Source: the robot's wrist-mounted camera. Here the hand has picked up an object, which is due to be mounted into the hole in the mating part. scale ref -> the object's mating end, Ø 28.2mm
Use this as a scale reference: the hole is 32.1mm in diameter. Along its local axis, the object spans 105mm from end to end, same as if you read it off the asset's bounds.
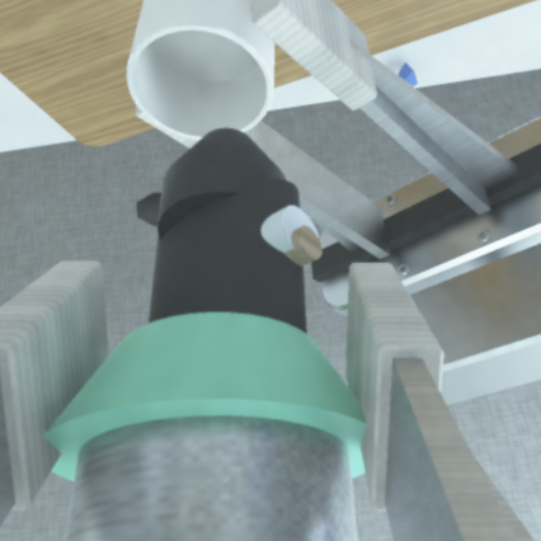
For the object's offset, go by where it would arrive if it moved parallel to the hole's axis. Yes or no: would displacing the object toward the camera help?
Yes

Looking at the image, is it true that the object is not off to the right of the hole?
No

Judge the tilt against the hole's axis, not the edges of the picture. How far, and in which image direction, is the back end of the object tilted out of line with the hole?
2° to the right

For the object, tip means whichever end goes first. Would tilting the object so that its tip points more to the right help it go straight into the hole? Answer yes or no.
yes
